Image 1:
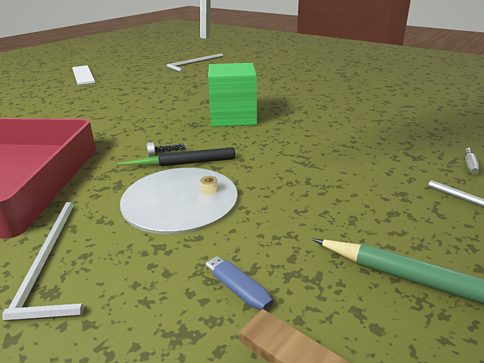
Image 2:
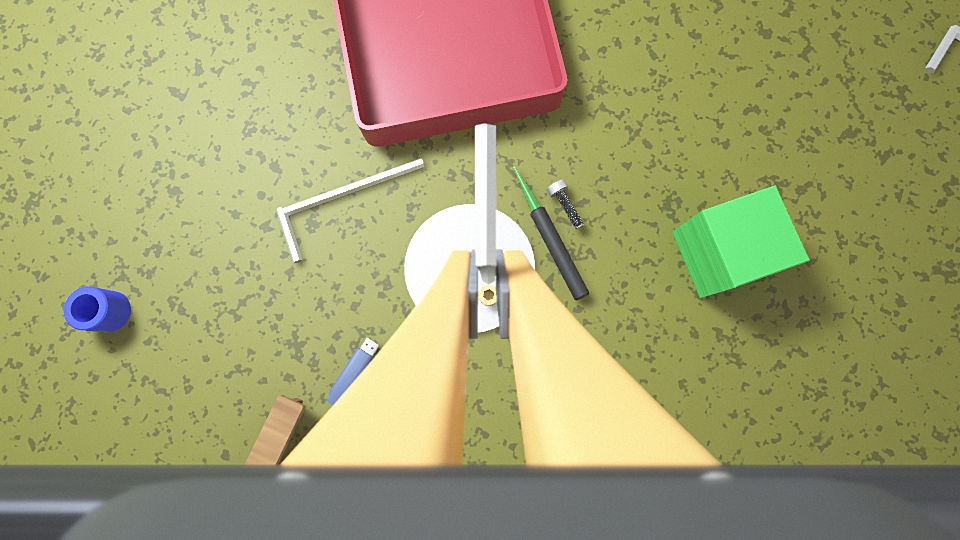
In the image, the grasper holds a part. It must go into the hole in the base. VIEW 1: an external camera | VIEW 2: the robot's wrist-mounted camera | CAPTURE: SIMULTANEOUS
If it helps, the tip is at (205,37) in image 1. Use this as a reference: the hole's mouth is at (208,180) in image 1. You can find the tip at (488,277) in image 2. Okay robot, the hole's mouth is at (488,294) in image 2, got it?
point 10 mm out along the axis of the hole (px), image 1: (207,166)
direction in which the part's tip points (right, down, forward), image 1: [-0.06, 0.84, 0.54]
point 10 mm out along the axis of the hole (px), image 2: (488,292)
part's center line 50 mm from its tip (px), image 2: (487,266)
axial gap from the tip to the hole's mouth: 8.60 cm
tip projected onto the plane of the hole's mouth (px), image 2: (487,302)
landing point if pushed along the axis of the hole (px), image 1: (214,181)
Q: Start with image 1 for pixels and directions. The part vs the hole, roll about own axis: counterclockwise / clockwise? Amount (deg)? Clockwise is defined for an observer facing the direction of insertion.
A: counterclockwise, 10 degrees
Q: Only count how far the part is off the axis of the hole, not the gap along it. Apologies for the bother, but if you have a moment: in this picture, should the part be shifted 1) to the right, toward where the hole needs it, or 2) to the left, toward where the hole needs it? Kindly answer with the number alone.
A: 2
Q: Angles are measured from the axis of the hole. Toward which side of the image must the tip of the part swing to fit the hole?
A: Right
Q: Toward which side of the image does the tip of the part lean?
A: Left
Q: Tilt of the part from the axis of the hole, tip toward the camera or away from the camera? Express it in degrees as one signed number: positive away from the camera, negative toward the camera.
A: 3
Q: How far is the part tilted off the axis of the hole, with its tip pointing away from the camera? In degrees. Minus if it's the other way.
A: 3
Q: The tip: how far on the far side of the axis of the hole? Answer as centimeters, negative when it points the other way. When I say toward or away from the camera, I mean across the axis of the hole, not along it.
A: -0.21
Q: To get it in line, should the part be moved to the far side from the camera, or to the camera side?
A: To the far side from the camera, 2.1 mm.
